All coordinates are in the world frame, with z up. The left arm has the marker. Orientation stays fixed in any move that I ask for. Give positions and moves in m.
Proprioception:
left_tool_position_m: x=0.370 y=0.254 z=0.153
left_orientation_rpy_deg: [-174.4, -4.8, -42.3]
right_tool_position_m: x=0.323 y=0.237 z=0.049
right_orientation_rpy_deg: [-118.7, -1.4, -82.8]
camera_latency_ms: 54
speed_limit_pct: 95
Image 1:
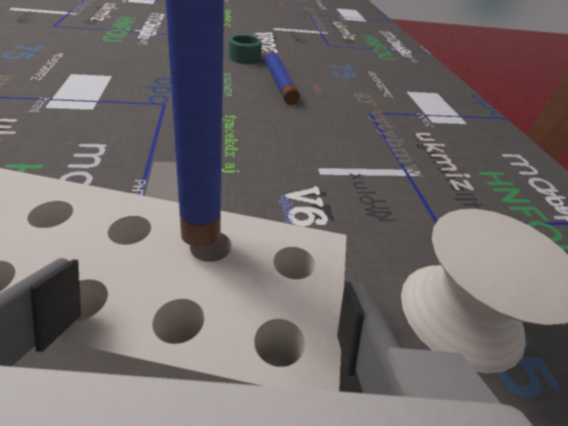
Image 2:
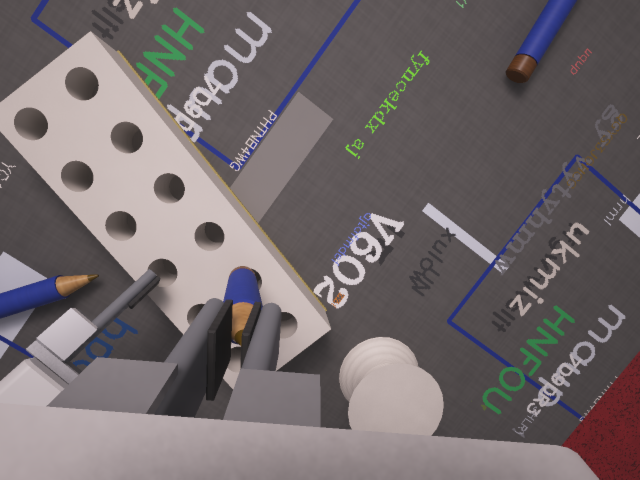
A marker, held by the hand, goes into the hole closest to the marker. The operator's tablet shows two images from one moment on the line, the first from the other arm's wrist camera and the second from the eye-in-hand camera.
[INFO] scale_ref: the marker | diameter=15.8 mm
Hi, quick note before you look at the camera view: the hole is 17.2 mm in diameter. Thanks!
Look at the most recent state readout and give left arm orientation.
[-174.4, -4.8, -42.3]
